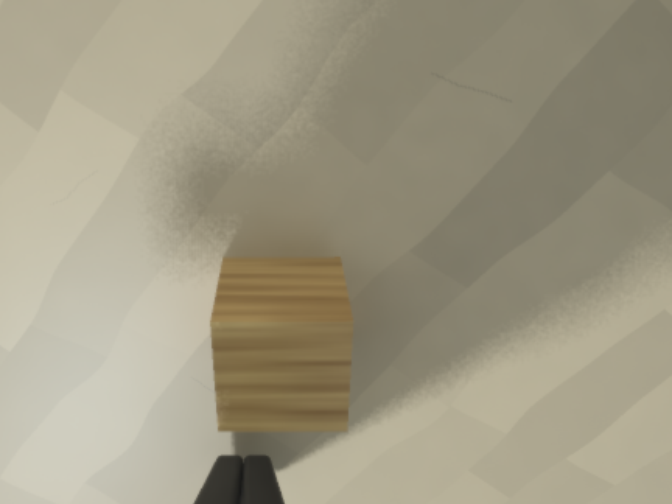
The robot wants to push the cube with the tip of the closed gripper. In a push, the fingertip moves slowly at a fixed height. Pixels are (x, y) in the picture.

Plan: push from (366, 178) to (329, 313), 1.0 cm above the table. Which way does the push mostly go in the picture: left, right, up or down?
down

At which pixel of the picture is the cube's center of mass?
(282, 340)

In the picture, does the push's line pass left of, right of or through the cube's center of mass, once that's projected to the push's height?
Right of it

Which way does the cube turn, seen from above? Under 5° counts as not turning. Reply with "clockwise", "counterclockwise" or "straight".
clockwise
